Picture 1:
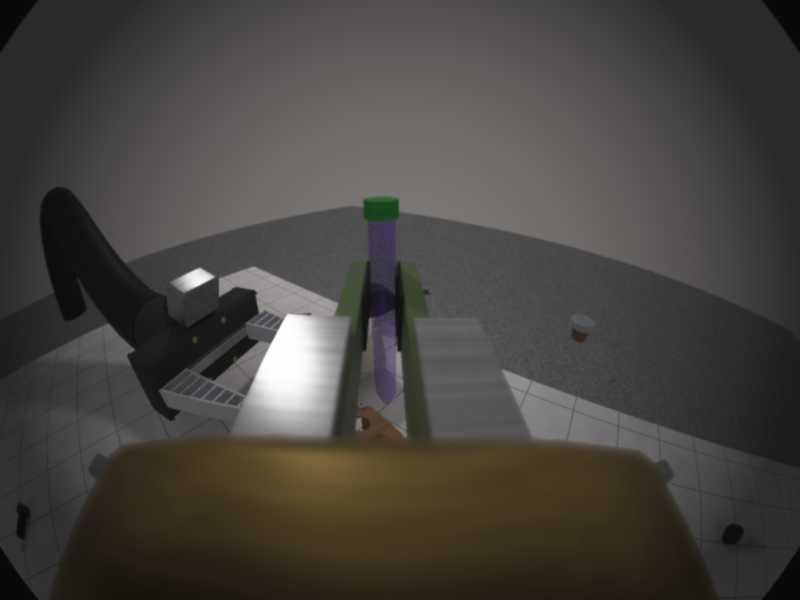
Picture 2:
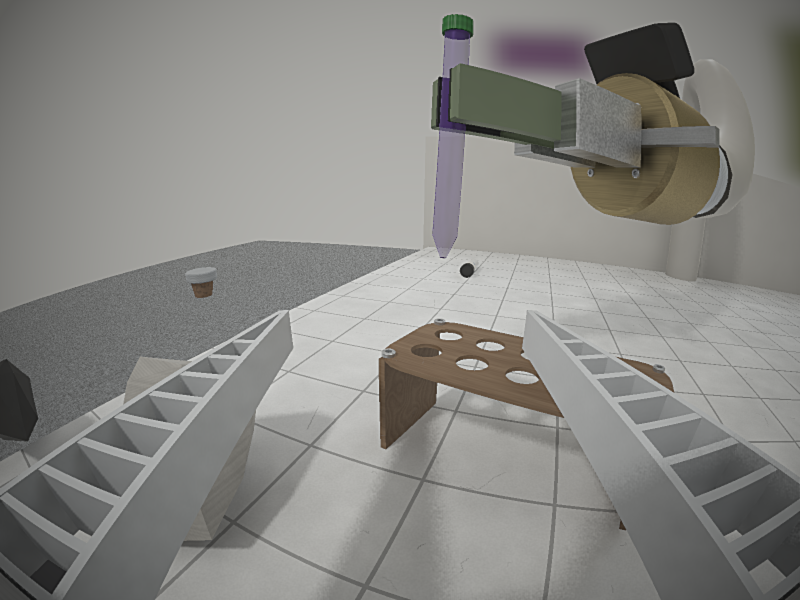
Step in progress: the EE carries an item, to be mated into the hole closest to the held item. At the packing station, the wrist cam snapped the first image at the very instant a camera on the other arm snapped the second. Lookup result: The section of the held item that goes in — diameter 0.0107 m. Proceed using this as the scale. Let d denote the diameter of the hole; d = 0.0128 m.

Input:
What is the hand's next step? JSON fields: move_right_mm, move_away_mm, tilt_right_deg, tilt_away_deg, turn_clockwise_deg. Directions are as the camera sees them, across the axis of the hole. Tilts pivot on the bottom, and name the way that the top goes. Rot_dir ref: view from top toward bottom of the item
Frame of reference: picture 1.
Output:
{"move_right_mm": -3.9, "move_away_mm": -2.8, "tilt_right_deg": 2, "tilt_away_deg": 2, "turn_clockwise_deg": 0}
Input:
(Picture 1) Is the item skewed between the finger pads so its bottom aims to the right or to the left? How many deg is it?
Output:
right, 2.5 degrees
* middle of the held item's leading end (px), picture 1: [386, 402]
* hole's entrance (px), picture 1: [380, 442]
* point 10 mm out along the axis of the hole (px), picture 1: [379, 432]
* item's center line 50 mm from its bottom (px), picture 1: [383, 327]
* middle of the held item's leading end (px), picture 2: [443, 257]
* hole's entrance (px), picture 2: [448, 334]
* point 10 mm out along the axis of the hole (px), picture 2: [450, 313]
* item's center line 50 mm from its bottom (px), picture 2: [451, 140]
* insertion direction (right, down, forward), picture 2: [-0.02, 0.96, 0.28]
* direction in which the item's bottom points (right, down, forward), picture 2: [-0.06, 0.95, 0.30]
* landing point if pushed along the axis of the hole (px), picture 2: [439, 331]
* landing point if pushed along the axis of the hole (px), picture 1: [386, 438]
